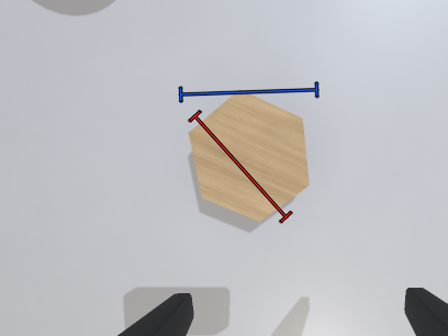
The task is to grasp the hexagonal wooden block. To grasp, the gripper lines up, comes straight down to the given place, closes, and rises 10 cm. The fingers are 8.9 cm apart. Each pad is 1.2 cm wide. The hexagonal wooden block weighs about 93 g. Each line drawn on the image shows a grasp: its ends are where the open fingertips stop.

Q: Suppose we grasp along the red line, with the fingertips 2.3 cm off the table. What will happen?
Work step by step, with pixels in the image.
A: Open fingertips: (194, 116) and (285, 217)
Way in: clear.
The fingers overlap it by 1.2 cm from their tips.
Width at the pads: 7.2 cm
Once gripped, the pads press on it head-on.
Weight: about 93 g
Center of mass: (253, 157), 1.0 cm horizontally from the middle of where it's gripped
The pads can hold that.
Answer: It's held firmly, and lifts cleanly.
